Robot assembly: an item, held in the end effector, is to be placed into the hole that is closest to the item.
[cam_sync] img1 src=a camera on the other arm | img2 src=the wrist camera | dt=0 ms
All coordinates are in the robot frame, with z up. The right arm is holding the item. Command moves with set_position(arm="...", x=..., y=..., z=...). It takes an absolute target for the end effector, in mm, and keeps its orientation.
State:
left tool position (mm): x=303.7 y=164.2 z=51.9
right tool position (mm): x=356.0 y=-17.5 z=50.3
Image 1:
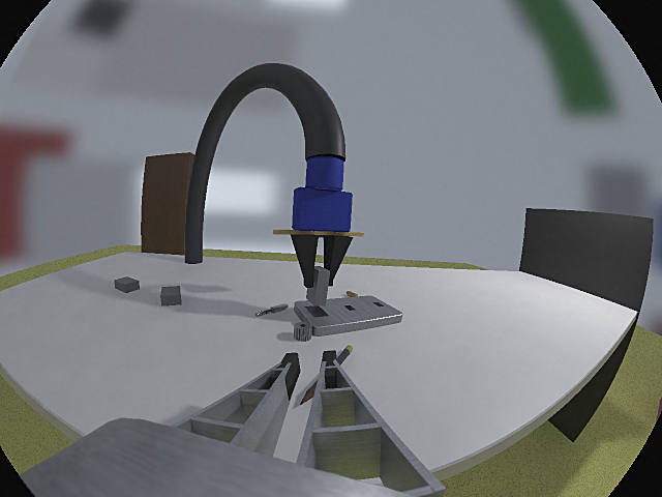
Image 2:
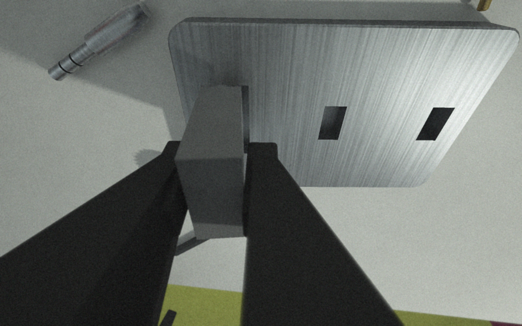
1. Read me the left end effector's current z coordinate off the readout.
51.9 mm
